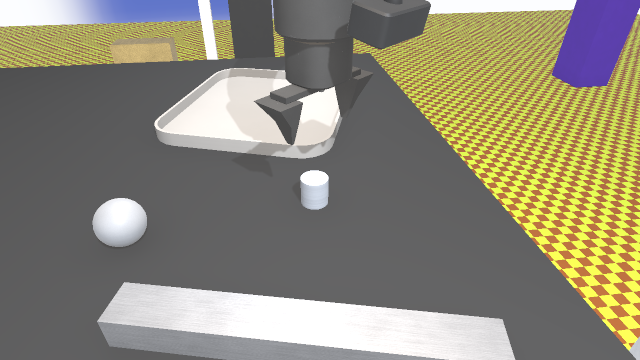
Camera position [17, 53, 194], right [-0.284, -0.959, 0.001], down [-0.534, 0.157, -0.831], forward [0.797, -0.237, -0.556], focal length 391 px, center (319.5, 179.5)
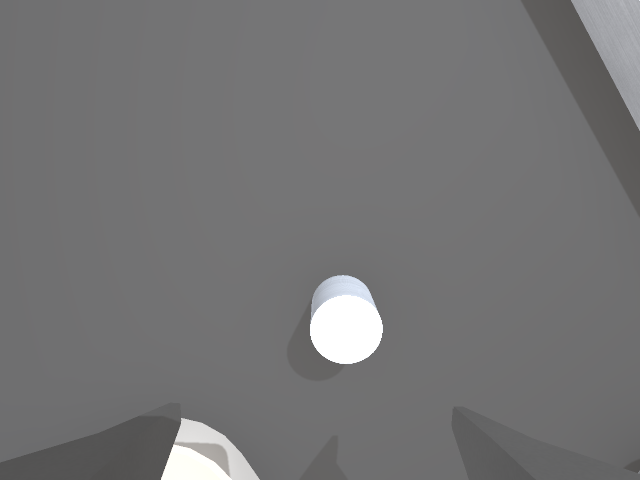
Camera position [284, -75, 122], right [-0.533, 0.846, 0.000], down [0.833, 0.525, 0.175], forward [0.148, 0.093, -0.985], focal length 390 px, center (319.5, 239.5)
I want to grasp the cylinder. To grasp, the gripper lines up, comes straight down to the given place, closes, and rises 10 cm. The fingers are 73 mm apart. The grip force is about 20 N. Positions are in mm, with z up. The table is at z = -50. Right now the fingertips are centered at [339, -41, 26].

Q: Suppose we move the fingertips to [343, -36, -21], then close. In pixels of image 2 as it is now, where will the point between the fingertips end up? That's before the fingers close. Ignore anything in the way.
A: [325, 352]

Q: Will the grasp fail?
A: Yes.

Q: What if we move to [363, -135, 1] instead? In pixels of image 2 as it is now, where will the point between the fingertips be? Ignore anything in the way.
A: [31, 281]

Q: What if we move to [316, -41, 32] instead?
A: [366, 355]

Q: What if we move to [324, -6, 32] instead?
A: [465, 450]
